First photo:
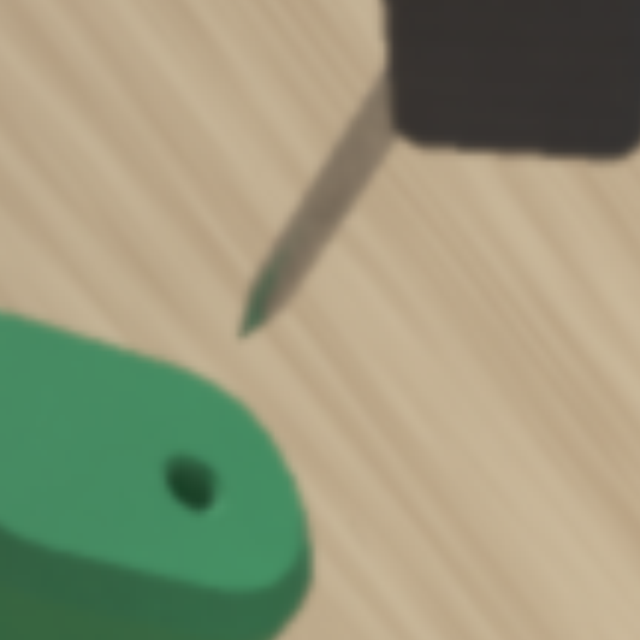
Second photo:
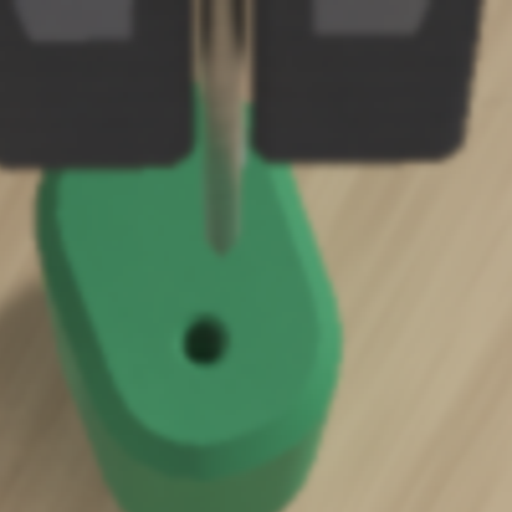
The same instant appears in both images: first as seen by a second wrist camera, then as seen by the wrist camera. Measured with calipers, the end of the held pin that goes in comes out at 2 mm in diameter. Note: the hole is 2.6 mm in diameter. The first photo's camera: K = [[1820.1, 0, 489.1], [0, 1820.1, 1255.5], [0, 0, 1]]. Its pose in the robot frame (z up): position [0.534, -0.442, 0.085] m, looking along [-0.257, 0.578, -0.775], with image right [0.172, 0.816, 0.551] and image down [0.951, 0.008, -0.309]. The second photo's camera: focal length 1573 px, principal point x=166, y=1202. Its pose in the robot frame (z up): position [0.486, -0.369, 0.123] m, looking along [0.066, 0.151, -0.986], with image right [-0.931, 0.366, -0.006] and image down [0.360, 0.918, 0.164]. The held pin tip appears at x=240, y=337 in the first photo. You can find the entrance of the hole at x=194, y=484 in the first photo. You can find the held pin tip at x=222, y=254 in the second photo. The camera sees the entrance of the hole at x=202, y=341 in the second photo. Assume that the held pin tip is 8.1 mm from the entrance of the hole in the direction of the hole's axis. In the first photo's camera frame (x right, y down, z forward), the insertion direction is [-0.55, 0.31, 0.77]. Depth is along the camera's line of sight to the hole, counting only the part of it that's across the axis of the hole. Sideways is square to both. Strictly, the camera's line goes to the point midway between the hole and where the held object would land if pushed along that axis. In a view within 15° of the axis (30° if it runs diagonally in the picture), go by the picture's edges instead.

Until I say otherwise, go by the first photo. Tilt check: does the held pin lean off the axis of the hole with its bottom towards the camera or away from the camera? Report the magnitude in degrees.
away, 2 deg
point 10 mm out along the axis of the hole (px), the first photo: x=288, y=343
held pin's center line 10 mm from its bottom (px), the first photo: x=345, y=174
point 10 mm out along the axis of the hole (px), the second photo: x=205, y=273
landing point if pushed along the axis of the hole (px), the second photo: x=218, y=311
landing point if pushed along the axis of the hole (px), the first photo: x=167, y=452
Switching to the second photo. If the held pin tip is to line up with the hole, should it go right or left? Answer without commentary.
left
